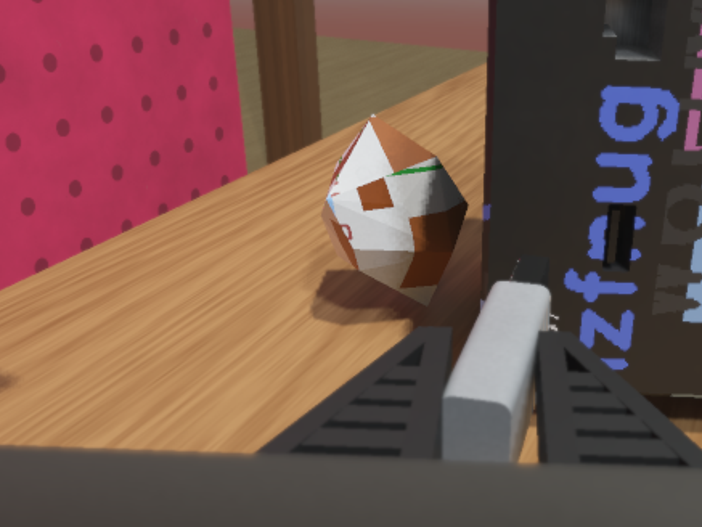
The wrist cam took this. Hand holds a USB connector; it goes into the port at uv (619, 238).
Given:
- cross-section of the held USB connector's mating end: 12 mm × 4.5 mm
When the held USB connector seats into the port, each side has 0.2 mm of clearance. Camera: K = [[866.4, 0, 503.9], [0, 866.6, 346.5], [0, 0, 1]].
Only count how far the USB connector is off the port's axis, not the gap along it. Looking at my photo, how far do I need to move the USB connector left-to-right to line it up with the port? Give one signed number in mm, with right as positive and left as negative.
+15.2 mm
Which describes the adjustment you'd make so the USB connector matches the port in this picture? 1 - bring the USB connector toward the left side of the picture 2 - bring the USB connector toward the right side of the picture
2
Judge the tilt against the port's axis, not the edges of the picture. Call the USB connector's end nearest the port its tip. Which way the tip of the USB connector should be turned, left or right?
It should be turned to the left.
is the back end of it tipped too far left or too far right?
left
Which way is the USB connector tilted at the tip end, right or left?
Right
